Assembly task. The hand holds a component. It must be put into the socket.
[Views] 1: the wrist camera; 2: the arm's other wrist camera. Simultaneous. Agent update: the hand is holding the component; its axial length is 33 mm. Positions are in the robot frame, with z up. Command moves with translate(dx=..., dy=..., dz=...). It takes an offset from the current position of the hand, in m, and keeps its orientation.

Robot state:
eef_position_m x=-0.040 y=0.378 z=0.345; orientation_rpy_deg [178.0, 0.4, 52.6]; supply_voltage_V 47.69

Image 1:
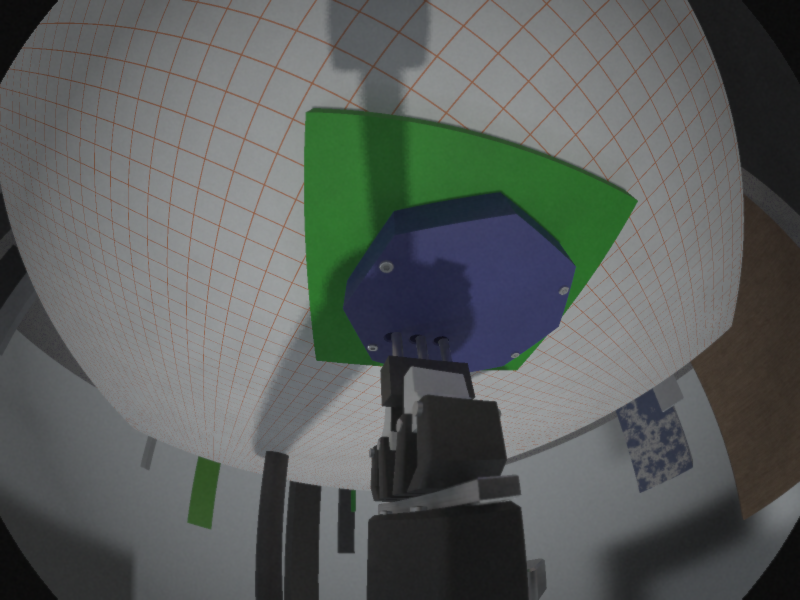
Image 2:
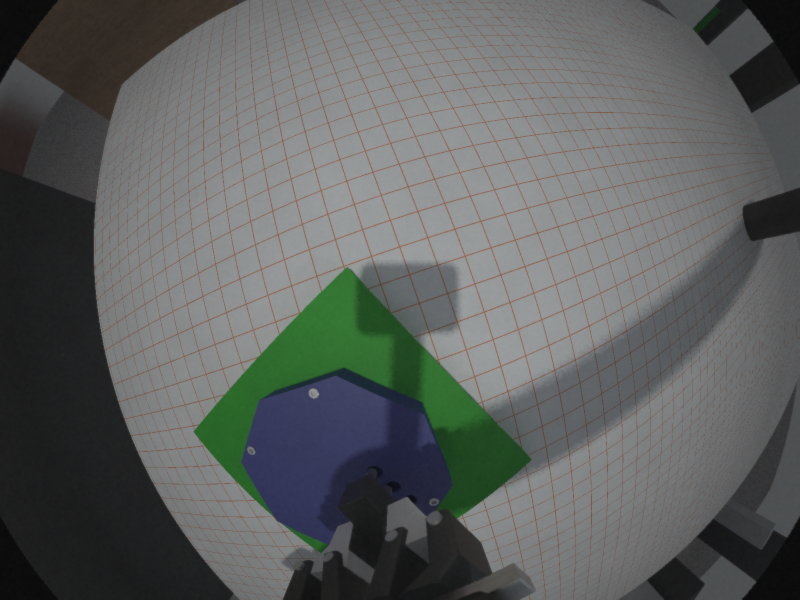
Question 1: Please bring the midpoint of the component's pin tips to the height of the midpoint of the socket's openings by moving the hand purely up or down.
translate(dx=0.000, dy=0.000, dz=-0.001)
